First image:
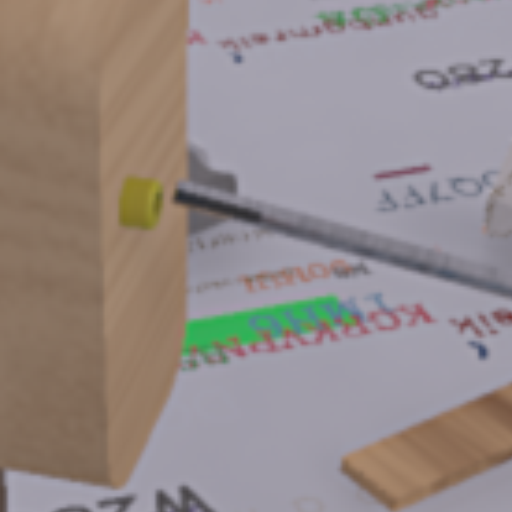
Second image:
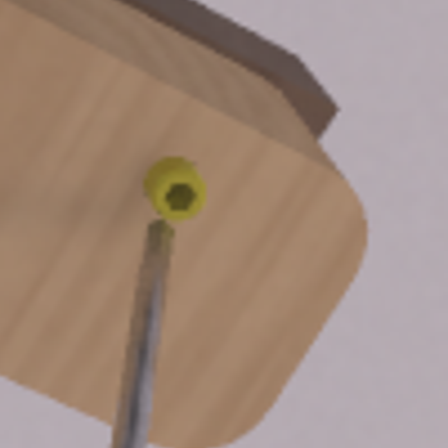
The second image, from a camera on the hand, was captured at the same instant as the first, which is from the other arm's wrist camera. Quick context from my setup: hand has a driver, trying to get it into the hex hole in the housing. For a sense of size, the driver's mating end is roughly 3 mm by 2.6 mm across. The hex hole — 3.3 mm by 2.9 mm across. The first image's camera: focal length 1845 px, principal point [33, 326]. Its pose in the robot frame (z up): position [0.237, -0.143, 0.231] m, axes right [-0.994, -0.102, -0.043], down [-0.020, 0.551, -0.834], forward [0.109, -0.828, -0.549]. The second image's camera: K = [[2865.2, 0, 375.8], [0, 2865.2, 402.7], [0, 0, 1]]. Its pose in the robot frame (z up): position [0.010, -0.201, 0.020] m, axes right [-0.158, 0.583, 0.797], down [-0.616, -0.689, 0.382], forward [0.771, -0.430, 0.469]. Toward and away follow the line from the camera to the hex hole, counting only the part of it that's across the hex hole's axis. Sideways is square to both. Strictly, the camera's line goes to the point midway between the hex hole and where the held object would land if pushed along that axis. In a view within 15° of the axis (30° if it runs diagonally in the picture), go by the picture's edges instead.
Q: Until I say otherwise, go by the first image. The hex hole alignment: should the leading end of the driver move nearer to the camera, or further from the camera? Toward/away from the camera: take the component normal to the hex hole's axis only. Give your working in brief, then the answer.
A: The first image: tip at [174, 191], hex hole at [157, 205]
The second image: tip at [159, 231], hex hole at [180, 196]
Let g be the gap along the axis, d the offset away from the first image's camera, and s the offset downward in the first image
s ≈ -1.8 mm
In the first image it looks 1.6 mm out along the axis: 0.97 g + 0.24 d = 1.6
In the second image it looks -3.6 mm across the axis (right is positive): -1.0 d + 0.02 s = -3.6
Solving: g = 0.8 mm, d = 3.6 mm
Final answer: Nearer

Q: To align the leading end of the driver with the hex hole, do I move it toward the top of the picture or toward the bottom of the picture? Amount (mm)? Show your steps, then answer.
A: Tip at [174, 191], hex hole at [157, 205]
Gap along the axis ≈ 0.8 mm
Pushed straight in, it lands at [167, 190]
Its miss has a component of 16.2 px toward the top of the picture
Scale that way ≈ 9.01 px/mm
Offset = 16.2 / 9.01 = 1.8 mm
Final answer: Down, 1.8 mm

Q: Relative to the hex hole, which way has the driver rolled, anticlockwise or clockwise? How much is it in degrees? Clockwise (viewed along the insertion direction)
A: Hard to tell from this view: probably between 0 degrees and 35 degrees anticlockwise. I'd look again from closer, or from another side.

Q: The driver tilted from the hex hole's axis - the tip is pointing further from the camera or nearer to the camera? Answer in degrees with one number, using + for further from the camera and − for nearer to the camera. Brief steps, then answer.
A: If it were straight, the driver would be seen about 76° from end-on
It's seen about 90° from end-on
Its tail end leans 90 - 76 = 14° further from the camera, so its tip points nearer to the camera
Final answer: -14

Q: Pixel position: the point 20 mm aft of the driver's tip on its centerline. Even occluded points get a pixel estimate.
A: [347, 239]

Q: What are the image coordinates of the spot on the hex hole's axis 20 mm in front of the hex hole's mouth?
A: [337, 229]

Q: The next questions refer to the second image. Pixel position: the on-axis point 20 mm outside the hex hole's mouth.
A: [229, 277]

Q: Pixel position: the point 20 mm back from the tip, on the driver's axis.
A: [147, 314]

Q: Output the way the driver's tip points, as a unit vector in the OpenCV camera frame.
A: [-0.01, -0.44, 0.90]

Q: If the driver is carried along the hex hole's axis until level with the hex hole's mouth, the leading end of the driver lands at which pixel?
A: [157, 228]

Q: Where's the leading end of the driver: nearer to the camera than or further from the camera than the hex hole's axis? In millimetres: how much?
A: Further, 1.8 mm

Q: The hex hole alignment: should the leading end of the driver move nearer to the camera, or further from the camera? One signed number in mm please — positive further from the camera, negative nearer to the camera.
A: -1.8
